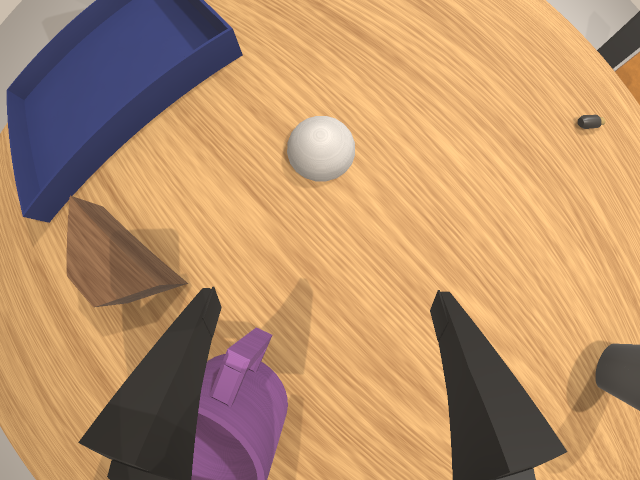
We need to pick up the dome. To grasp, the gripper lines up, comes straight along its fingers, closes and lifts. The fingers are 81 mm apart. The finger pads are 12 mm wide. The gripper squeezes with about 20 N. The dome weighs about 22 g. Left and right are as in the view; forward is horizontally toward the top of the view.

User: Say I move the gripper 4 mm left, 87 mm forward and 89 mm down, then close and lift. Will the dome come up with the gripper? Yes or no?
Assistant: No

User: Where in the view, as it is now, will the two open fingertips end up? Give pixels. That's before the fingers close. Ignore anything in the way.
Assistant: (262, 160) and (378, 161)
